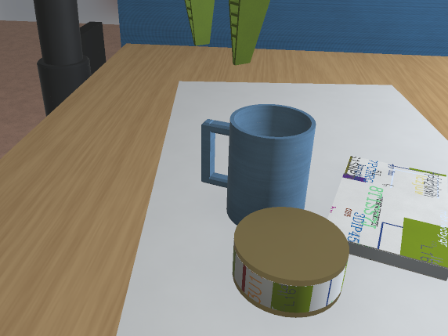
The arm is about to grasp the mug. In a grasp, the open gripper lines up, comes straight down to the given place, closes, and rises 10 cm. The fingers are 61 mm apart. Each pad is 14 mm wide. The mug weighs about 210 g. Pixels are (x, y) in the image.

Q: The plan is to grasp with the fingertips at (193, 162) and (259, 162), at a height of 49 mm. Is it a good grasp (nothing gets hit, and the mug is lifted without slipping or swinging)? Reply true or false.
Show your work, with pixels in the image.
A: Way in: clear.
The fingers overlap it by 46 mm from their tips.
Width at the pads: 6 mm
Once gripped, the pads press on it about 10° from head-on.
Weight: about 210 g
Center of mass: (261, 172), 28 mm horizontally from the middle of where it's gripped
The pads can hold that.
Answer: true
